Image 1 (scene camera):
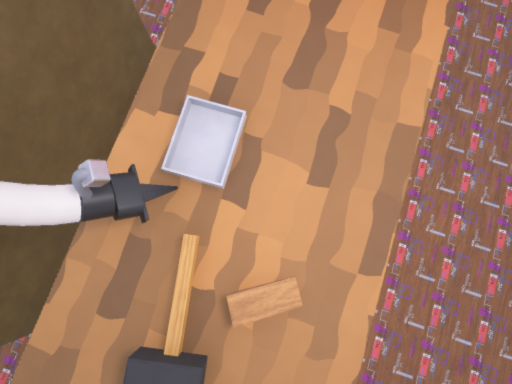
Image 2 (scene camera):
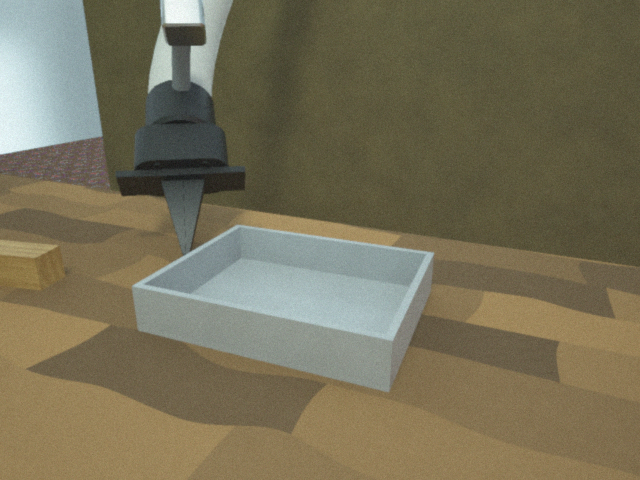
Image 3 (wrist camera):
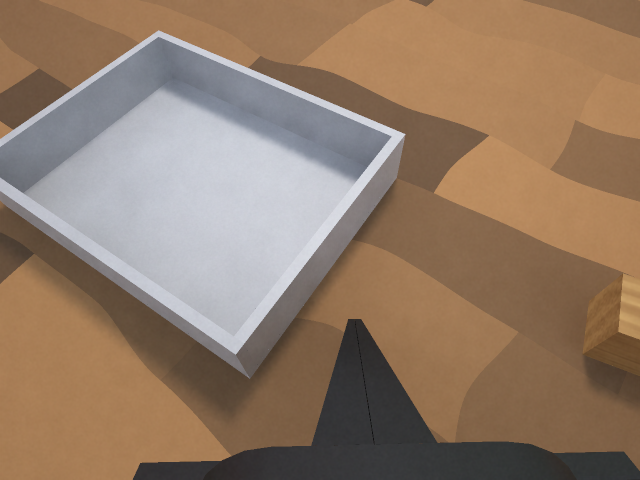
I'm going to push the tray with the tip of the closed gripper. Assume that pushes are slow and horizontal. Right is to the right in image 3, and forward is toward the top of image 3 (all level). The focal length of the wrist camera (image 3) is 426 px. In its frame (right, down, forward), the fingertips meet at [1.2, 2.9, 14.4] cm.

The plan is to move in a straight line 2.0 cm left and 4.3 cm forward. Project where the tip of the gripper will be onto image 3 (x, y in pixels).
[297, 221]

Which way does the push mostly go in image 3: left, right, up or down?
up

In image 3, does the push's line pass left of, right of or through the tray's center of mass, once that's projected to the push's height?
Right of it

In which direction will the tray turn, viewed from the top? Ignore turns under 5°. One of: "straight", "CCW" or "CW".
CCW

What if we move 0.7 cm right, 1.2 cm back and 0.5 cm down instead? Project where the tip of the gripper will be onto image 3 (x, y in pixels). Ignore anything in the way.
[375, 363]

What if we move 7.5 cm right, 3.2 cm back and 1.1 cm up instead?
[635, 416]
